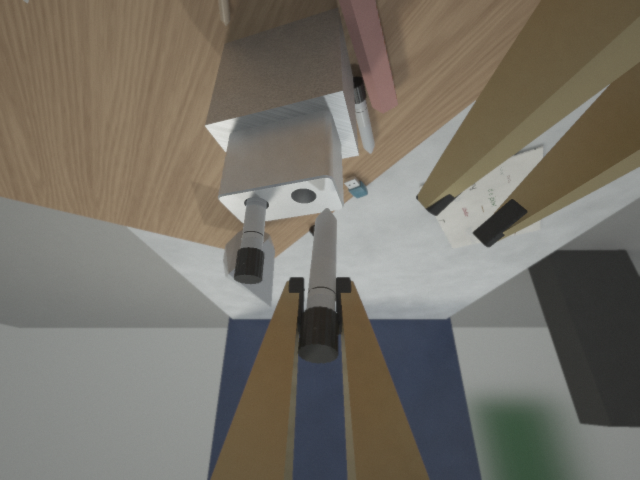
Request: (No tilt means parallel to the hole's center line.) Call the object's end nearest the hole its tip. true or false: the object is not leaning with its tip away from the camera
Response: false

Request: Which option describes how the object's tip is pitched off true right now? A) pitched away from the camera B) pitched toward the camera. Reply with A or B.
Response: A

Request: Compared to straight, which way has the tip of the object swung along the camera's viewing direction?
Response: Away from the camera

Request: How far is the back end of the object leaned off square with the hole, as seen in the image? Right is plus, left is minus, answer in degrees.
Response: -3.5°

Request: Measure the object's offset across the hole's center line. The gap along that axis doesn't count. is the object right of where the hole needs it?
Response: yes

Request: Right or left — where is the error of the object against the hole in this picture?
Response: Right

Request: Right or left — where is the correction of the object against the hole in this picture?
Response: Left
